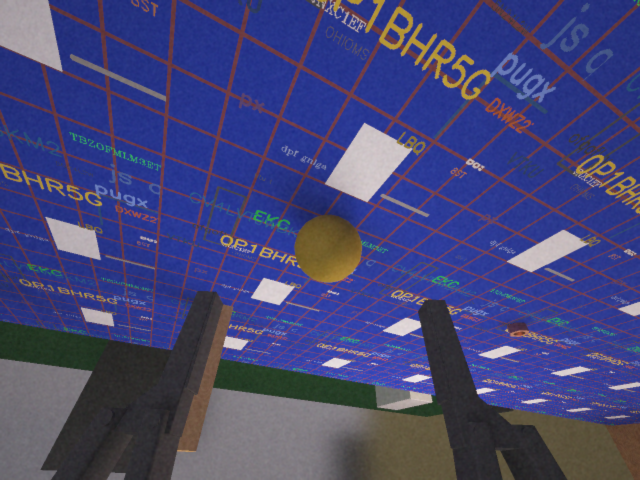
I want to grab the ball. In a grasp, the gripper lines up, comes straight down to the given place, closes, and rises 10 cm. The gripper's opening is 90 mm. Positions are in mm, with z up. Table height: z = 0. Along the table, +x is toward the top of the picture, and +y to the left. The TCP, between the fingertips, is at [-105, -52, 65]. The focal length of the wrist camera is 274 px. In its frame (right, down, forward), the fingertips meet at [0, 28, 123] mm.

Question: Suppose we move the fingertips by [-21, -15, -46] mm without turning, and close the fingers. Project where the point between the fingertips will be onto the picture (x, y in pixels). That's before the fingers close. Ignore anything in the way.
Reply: [346, 251]

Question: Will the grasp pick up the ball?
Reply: Yes

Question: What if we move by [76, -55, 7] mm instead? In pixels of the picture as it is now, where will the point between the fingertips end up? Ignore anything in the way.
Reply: [577, 171]

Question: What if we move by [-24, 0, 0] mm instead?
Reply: [320, 324]

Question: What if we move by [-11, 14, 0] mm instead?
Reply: [291, 312]

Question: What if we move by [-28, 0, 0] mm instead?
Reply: [320, 327]

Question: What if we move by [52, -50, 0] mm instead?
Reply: [487, 224]

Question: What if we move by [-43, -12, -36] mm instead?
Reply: [339, 283]

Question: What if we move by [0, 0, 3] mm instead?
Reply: [320, 307]

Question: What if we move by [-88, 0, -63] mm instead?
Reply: [322, 283]
